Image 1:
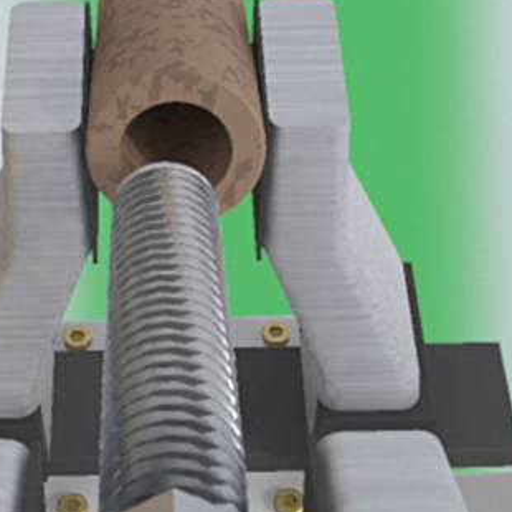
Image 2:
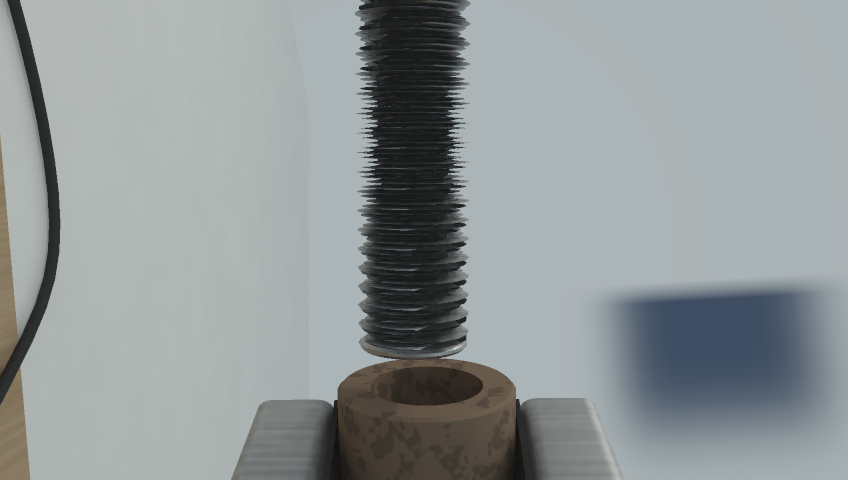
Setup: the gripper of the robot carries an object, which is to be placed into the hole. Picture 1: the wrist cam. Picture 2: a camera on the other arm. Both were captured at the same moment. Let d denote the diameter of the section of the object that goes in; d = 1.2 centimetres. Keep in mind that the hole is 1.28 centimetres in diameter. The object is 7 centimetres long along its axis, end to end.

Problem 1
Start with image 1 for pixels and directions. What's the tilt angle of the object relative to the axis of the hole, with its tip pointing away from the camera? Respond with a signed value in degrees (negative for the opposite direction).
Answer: 3
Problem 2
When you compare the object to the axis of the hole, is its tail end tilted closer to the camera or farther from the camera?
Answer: closer
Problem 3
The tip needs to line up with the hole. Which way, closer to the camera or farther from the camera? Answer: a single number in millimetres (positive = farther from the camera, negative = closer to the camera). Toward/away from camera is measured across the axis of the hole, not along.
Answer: -4
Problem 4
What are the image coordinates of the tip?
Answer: [164, 207]
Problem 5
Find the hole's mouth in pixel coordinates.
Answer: [175, 152]
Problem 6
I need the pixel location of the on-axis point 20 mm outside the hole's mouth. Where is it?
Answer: [179, 248]
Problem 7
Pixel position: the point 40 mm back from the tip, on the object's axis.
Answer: [171, 429]
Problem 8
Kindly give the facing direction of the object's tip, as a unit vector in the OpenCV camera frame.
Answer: [-0.02, -0.48, 0.88]
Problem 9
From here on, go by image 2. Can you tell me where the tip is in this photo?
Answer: [413, 346]
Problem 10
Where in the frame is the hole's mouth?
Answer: [426, 384]
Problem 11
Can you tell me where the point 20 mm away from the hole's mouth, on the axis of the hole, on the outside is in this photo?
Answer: [425, 209]
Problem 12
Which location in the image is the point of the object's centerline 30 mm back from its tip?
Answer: [412, 62]
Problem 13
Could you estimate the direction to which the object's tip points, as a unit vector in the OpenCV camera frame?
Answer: [0.00, 0.99, 0.12]
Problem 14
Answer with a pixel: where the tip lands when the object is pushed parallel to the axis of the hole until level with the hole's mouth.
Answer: [414, 396]
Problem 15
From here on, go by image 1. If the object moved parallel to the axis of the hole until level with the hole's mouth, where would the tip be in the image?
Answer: [164, 181]
